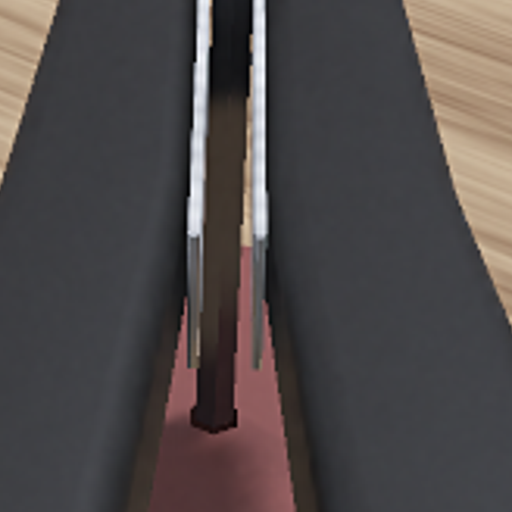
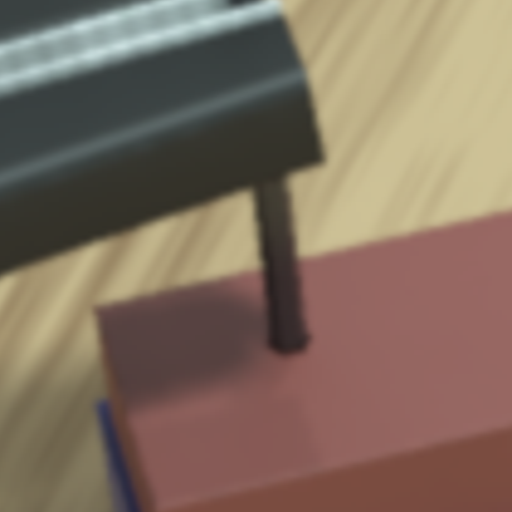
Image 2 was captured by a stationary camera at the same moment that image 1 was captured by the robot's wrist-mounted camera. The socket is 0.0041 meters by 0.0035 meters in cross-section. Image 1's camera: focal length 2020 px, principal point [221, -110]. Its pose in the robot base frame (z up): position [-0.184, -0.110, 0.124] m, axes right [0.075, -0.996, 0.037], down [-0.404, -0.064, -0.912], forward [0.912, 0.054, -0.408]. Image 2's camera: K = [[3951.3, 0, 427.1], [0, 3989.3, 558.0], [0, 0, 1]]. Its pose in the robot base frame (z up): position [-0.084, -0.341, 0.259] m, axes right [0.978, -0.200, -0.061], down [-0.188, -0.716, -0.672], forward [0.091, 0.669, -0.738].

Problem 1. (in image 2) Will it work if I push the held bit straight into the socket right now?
Yes. It's lined up and straight, so push it straight in.
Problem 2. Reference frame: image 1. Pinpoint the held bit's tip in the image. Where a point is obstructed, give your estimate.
[214, 415]
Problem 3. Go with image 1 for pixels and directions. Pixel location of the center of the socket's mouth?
[213, 417]
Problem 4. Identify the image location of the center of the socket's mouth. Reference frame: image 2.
[288, 340]
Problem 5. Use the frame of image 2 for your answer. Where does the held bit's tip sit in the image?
[288, 339]
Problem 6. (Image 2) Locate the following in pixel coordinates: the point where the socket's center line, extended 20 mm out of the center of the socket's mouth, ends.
[267, 161]
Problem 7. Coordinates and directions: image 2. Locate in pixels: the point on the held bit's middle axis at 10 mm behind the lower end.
[278, 251]
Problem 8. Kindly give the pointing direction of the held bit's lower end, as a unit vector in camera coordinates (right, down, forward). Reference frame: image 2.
[0.06, 0.67, 0.74]
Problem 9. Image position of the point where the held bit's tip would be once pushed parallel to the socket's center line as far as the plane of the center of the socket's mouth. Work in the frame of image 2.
[289, 340]
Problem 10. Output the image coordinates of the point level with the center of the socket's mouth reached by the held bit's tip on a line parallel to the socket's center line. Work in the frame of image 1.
[214, 417]
